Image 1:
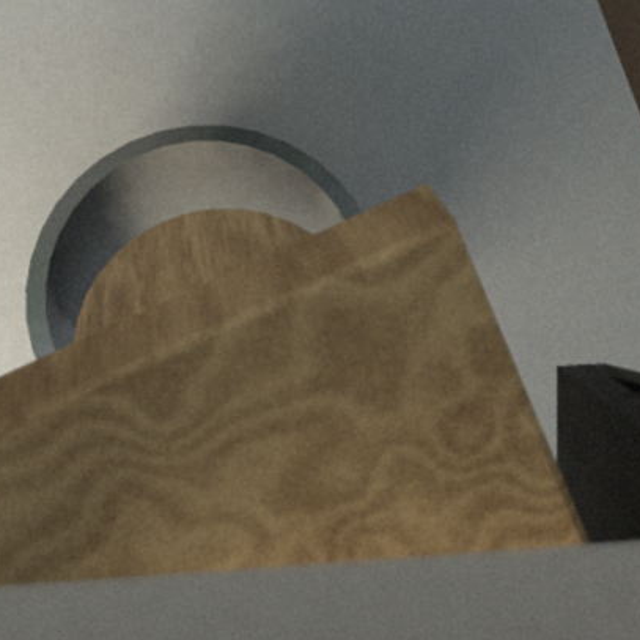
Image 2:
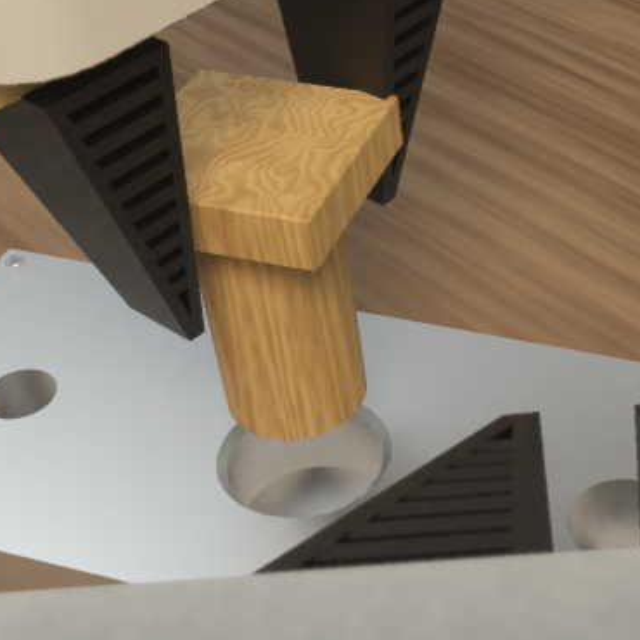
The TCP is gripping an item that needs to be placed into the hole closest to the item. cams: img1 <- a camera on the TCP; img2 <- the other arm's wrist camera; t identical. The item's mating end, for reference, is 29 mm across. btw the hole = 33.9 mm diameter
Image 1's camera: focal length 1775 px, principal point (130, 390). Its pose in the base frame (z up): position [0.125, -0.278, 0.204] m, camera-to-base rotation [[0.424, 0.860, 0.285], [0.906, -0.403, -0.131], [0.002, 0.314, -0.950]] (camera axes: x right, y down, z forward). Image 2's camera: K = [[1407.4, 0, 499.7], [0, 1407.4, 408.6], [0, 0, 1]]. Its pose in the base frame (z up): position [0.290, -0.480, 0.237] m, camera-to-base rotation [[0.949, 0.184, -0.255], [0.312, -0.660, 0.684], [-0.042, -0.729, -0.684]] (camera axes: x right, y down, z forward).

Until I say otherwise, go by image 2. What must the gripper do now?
It's lined up and straight, so guide it straight in.
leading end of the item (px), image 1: (224, 357)
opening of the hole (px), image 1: (205, 304)
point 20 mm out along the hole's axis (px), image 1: (214, 361)
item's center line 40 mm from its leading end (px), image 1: (252, 516)
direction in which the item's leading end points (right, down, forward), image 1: [0.00, -0.31, 0.95]
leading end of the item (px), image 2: (297, 391)
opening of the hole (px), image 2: (304, 453)
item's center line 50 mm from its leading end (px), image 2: (258, 189)
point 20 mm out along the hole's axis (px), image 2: (290, 385)
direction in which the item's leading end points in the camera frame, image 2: [0.04, 0.73, 0.68]
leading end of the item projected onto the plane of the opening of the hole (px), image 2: (308, 451)
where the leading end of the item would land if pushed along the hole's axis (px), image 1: (215, 307)
